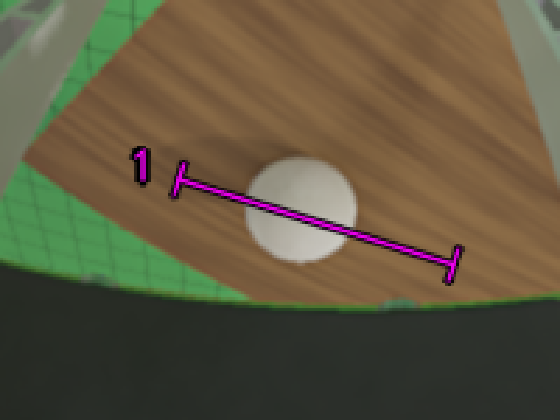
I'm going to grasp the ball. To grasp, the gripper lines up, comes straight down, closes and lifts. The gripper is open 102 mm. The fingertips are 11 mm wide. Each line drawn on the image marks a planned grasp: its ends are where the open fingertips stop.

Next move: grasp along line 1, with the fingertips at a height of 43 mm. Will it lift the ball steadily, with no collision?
No.
